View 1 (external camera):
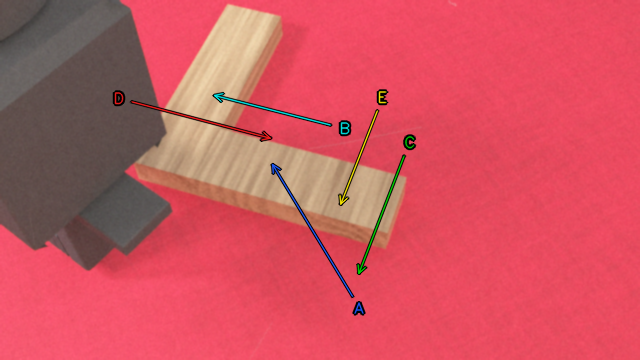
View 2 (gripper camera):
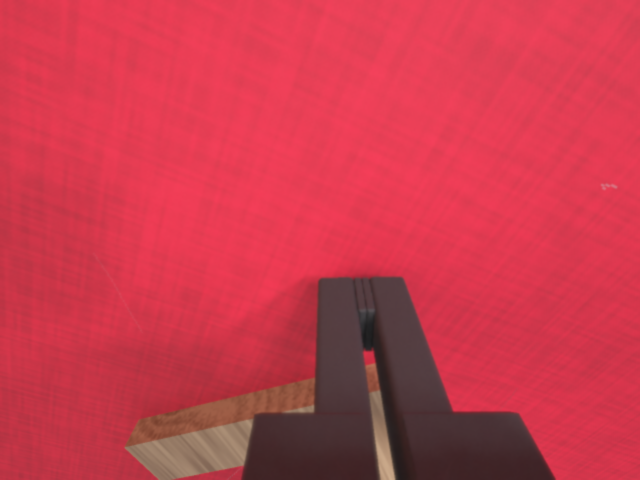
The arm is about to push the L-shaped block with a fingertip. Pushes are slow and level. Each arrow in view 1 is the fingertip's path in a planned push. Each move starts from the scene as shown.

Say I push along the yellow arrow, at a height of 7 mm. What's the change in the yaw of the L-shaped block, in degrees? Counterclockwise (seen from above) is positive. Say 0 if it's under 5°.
-18

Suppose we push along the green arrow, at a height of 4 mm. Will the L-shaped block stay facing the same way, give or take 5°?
No.
